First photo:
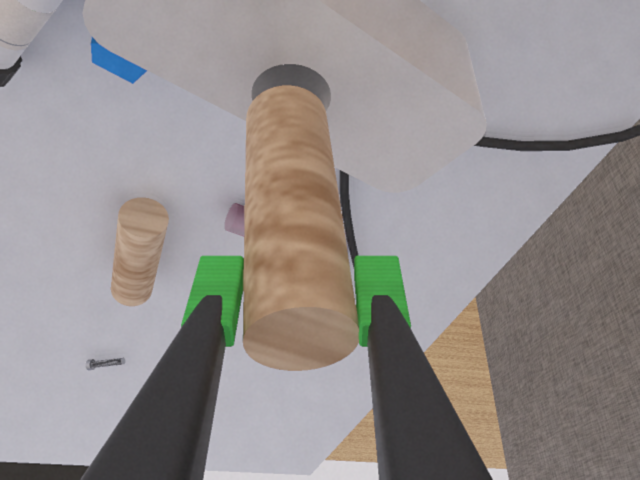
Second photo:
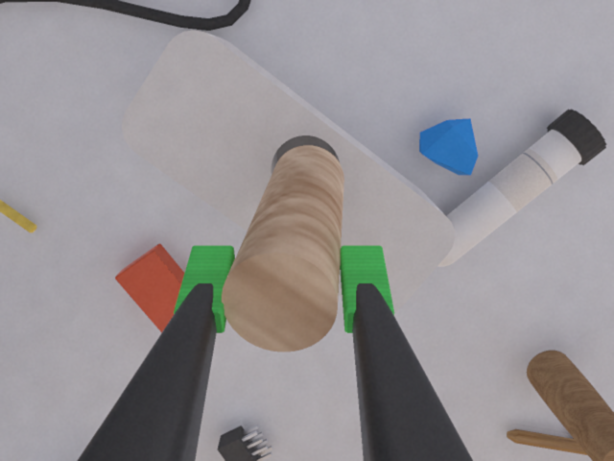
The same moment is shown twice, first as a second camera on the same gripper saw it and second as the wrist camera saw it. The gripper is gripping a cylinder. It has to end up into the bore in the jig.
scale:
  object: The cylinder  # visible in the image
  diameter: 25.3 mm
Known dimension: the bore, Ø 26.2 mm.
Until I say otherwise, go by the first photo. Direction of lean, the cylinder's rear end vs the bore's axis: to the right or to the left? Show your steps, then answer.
Tip at [286, 121]
50 mm back along its center line: [294, 237]
If it were straight, that would be at [280, 254]
The difference has a component of 13.6 px to the right
At about 3.89 px/mm, that's 13.6 / 3.89 = 3.5 mm
Its rear end leans asin(3.5 / 50) = 4° that way, so its tip points to the left
=> Right

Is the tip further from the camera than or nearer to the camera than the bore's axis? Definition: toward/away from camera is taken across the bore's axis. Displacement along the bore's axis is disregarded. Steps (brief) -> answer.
Tip at [286, 121], bore at [291, 96]
Gap along the axis ≈ 12.6 mm
Pushed straight in, it lands at [288, 94]
Its miss has a component of 2.5 px nearer to the camera
Scale that way ≈ 2.38 px/mm
Offset = 2.5 / 2.38 = 1.1 mm
=> Nearer

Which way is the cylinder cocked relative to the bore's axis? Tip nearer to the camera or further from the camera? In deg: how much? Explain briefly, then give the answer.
If it were straight, the cylinder would be seen about 43° from end-on
It's seen about 35° from end-on
Its rear end leans 43 - 35 = 8° nearer to the camera, so its tip points further from the camera
=> Further, 8°
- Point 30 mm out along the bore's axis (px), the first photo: [288, 164]
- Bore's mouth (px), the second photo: [305, 170]
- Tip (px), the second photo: [308, 180]
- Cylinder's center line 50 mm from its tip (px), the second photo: [293, 242]
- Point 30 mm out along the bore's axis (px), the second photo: [305, 187]
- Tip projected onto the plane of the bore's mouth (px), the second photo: [308, 173]
